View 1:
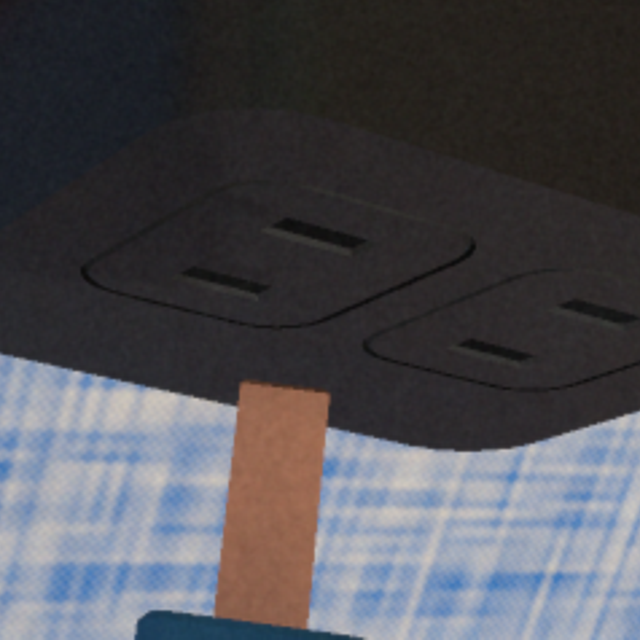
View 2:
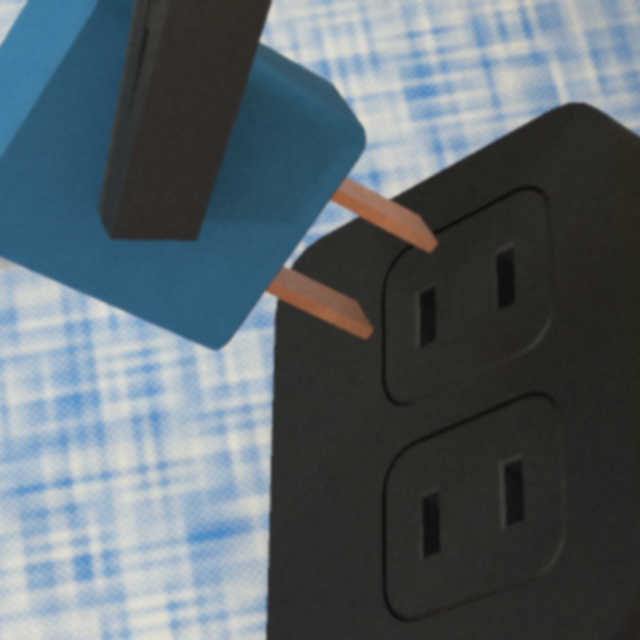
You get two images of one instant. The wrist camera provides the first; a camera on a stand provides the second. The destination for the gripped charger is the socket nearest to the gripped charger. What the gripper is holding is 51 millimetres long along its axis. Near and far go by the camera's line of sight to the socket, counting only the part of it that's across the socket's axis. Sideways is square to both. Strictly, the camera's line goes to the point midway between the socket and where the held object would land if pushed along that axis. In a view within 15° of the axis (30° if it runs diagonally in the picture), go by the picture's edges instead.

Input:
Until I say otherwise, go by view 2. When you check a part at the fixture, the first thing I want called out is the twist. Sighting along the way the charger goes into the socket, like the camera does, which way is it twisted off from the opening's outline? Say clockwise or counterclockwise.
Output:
counterclockwise
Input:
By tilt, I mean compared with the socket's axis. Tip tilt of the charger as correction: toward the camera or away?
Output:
As correction, the tip should be tilted 5° away from the camera.
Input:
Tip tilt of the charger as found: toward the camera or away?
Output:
As found, the tip is tilted 5° toward the camera.
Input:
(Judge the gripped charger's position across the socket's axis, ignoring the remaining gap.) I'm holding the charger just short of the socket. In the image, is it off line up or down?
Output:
down
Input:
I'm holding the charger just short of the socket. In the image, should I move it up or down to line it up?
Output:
up
